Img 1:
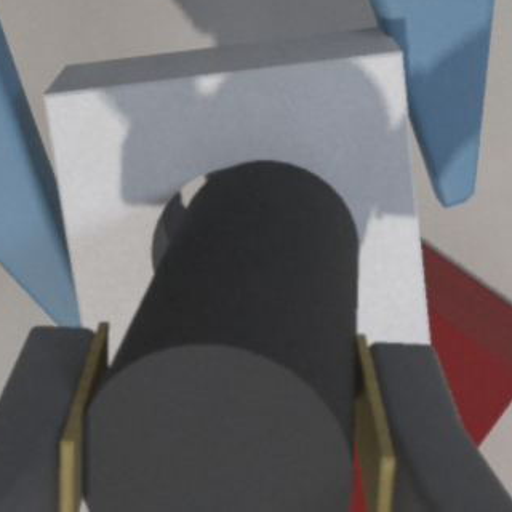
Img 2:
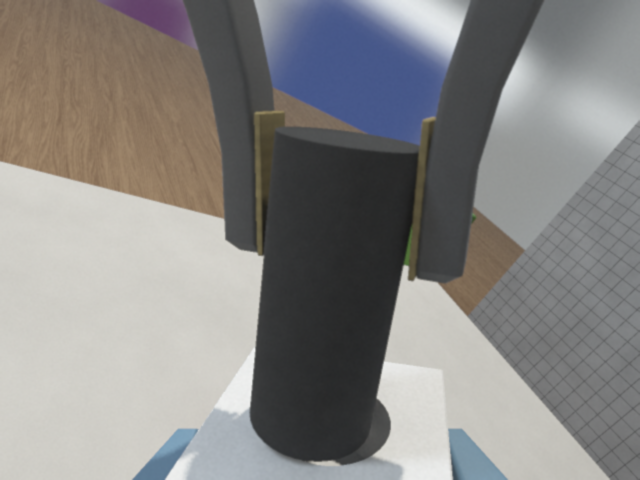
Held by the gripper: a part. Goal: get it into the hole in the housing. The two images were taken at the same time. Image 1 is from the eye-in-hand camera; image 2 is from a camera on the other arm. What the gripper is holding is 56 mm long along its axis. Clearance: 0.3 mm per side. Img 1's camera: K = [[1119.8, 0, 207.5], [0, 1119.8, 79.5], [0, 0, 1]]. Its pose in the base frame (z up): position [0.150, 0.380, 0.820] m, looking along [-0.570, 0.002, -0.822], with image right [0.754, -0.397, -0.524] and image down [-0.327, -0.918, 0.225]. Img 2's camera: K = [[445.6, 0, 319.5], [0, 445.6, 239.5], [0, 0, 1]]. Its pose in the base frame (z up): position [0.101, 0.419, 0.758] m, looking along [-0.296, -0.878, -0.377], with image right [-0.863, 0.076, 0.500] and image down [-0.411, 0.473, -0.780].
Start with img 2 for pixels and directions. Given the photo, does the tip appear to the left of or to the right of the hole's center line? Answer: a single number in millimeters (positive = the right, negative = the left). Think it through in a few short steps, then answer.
Tip at (310, 413), hole at (328, 417)
Gap along the axis ≈ 1.4 mm
Pushed straight in, it lands at (310, 418)
Its miss has a component of 18.4 px to the left
Scale that way ≈ 4.85 px/mm
Offset = 18.4 / 4.85 = 3.8 mm
So: -3.8
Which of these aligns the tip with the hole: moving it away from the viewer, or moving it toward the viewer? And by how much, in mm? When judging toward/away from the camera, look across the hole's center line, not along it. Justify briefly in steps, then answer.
Img 2: tip at (310, 413), hole at (328, 417)
Img 1: tip at (267, 247), hole at (242, 254)
Let g be the gap along the axis, d the offset away from img 2's camera, and s the offset to the right in img 2
s ≈ -3.8 mm
In img 2 it looks 0.7 mm out along the axis: 0.78 g + 0.63 d + 0.02 s = 0.7
In img 1 it looks -1.1 mm out along the axis: 0.36 g + 0.88 d + 0.3 s = -1.1
Solving: g = 1.4 mm, d = -0.5 mm
So: away, 0.5 mm
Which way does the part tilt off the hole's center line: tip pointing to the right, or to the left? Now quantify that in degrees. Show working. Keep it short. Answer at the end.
Tip at (310, 413)
50 mm back along its center line: (345, 172)
If it were straight, that would be at (317, 168)
The difference has a component of 28.9 px to the right
At about 5.9 px/mm, that's 28.9 / 5.9 = 4.9 mm
Its tail end leans asin(4.9 / 50) = 6° that way, so its tip points to the left
So: left, 6°
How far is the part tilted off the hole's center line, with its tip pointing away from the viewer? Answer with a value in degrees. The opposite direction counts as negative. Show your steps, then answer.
Tip at (310, 413)
50 mm back along its center line: (345, 172)
If it were straight, that would be at (317, 168)
The difference has a component of 1.3 px toward the viewer
At about 0.89 px/mm, that's 1.3 / 0.89 = 1.5 mm
Its tail end leans asin(1.5 / 50) = 2° that way, so its tip points away from the viewer
So: 2
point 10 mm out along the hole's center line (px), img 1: (242, 283)
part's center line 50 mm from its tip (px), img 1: (220, 440)
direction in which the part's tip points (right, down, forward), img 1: [0.14, -0.22, 0.97]
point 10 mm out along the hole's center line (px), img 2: (330, 376)
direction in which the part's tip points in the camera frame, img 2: [-0.13, 0.94, 0.33]
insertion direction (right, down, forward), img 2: [-0.03, 0.95, 0.30]
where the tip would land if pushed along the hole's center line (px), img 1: (267, 243)
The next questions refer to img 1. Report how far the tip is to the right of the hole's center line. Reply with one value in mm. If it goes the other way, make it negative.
3.5
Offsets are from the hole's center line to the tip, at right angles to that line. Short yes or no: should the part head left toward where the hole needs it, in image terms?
Yes
